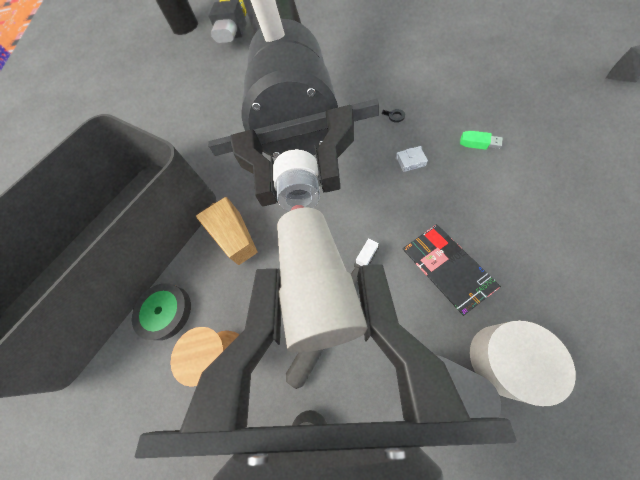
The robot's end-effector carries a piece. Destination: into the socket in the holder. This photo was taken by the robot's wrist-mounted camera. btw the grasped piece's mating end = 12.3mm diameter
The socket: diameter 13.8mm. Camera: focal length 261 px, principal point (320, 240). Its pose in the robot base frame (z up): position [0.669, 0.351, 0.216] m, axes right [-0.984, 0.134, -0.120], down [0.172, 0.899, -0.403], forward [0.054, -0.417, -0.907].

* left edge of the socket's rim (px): (285, 200)
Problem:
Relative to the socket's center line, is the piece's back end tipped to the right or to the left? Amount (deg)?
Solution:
6° right
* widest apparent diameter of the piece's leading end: 13 px
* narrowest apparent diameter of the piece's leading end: 8 px
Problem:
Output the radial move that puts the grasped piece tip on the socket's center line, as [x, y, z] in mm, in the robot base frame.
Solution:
[-0.7, 0.3, -2.0]
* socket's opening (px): (299, 199)
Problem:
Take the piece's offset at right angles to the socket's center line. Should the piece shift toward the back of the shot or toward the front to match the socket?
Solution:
Toward the back
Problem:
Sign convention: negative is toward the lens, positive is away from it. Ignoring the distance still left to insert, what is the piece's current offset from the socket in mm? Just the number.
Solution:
-1.9
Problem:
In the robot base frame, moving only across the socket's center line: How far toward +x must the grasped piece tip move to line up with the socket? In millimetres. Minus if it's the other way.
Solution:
-0.7
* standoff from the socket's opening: 8.4 mm
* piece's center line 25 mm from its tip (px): (307, 251)
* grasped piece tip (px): (297, 209)
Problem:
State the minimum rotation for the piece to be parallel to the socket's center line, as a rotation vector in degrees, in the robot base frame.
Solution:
[1, 1, -6]
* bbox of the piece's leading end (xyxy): [291, 204, 304, 213]
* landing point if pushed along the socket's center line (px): (296, 196)
